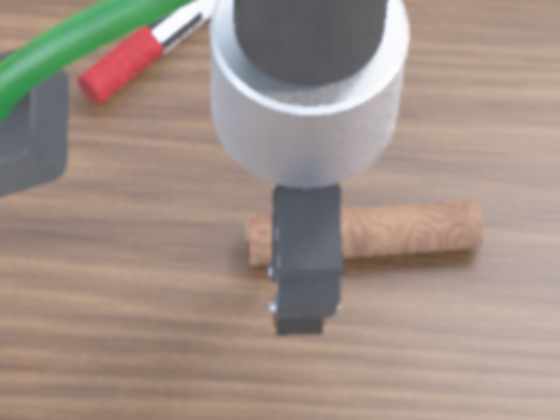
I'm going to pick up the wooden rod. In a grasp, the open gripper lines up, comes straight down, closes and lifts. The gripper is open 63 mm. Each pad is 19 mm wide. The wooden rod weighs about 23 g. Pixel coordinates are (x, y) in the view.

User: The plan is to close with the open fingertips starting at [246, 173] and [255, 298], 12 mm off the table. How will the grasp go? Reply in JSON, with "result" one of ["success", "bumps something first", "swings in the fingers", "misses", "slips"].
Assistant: {"result": "success"}
